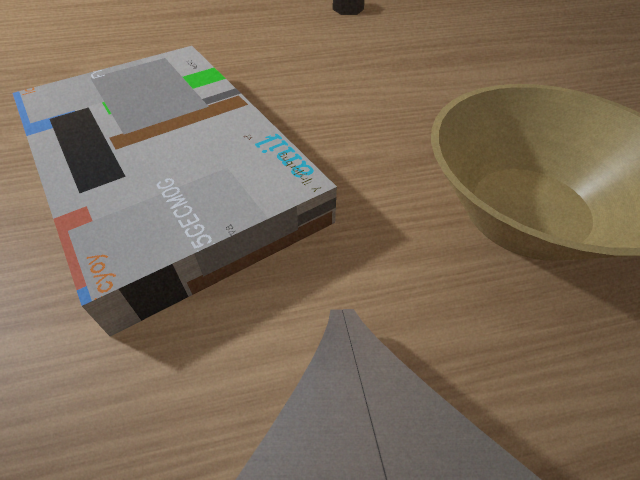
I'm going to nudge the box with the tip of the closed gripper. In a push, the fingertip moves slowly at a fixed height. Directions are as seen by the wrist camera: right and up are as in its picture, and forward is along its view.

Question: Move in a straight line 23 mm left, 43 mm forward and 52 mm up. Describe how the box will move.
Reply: It slides, and turns counterclockwise by about 10° (seen from above).

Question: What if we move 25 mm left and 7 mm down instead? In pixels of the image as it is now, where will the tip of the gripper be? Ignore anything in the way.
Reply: [278, 341]
